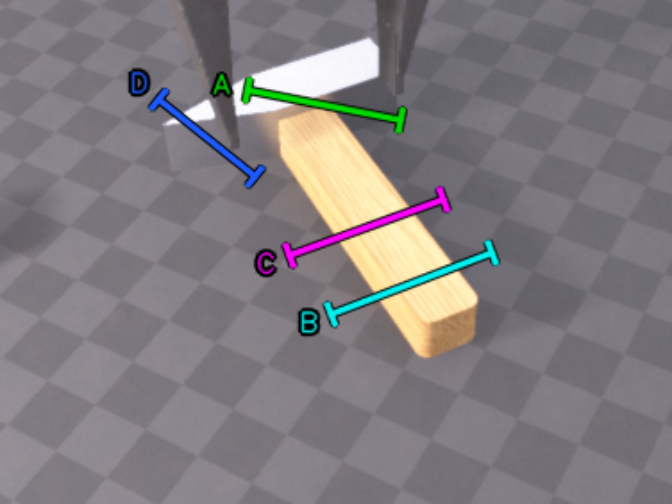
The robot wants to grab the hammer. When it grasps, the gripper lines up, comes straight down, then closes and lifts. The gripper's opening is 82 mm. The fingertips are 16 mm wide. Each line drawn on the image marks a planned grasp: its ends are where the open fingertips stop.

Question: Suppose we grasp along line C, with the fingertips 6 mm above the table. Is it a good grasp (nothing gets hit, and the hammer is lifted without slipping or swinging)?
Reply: No.
